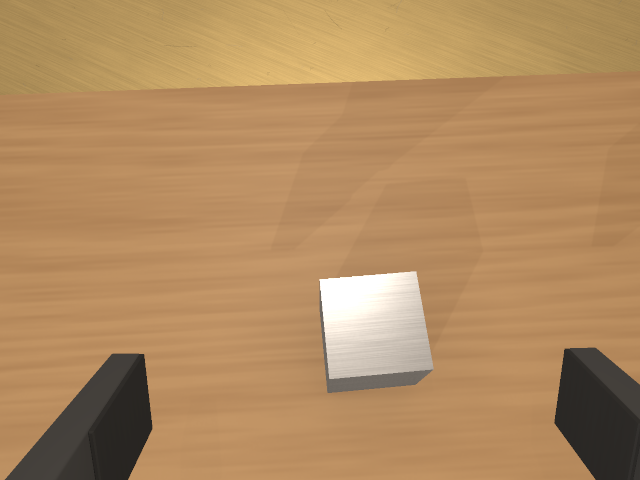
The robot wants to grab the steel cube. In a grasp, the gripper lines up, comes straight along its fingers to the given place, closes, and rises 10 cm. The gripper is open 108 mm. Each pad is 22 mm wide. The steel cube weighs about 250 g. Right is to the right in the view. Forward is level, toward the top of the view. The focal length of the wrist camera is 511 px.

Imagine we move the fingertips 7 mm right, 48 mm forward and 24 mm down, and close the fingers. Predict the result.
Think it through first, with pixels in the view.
Open fingertips: (208, 257) and (521, 254)
Their height above the table: 25 mm
Way in: clear.
The fingers overlap it by 18 mm from their tips.
Width at the pads: 32 mm
Once gripped, the pads press on it head-on.
Weight: about 250 g
Center of mass: (369, 334)
The pads can hold that.
Answer: It's held firmly, and lifts cleanly.

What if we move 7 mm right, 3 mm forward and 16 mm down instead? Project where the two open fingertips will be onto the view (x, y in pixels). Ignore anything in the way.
(191, 387) and (557, 383)

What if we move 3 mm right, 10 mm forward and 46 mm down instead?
(199, 380) and (505, 376)

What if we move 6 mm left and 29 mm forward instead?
(140, 287) and (517, 283)

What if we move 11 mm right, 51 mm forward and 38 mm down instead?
(227, 263) and (517, 260)
